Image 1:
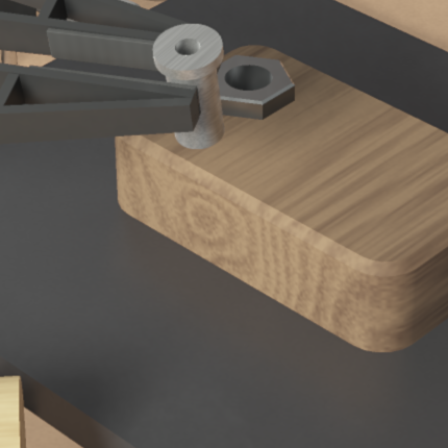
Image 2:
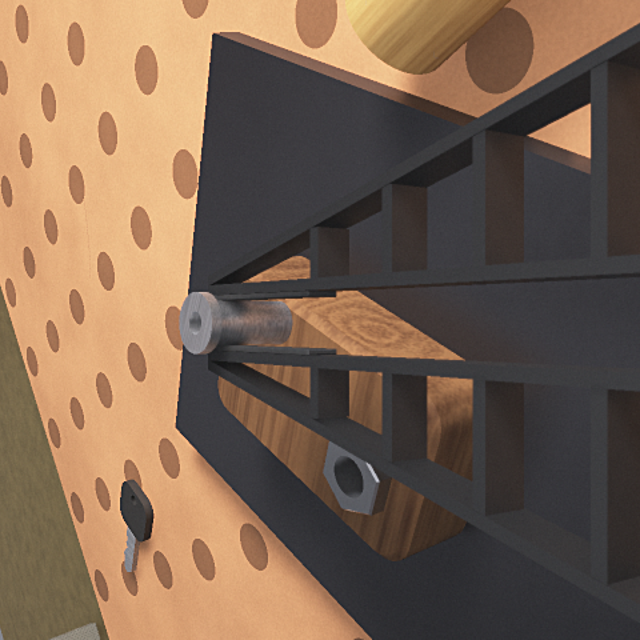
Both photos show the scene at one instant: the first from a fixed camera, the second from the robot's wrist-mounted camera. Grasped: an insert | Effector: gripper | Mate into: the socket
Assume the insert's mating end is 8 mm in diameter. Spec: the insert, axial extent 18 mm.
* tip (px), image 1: (199, 131)
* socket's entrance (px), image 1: (248, 77)
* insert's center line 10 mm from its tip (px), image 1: (193, 85)
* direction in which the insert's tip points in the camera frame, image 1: [0.11, 0.73, 0.68]
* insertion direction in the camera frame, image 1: [0.02, 0.84, 0.54]
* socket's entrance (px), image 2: (348, 476)
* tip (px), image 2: (278, 322)
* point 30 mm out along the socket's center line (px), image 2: (218, 524)
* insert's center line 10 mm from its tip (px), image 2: (234, 322)
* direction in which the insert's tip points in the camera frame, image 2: [0.86, 0.00, 0.52]
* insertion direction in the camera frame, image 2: [0.86, -0.19, 0.48]
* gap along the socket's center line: 9.8 mm
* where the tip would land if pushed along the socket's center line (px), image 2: (320, 313)
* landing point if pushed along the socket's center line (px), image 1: (200, 181)
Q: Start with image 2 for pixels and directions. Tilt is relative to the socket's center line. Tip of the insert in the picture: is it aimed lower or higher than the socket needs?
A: lower
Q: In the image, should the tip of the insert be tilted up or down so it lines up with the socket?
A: up
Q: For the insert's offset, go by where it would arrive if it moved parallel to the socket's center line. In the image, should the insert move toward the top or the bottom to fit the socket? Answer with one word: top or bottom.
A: bottom
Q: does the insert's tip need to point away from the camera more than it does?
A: no
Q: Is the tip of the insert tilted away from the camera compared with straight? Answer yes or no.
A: yes
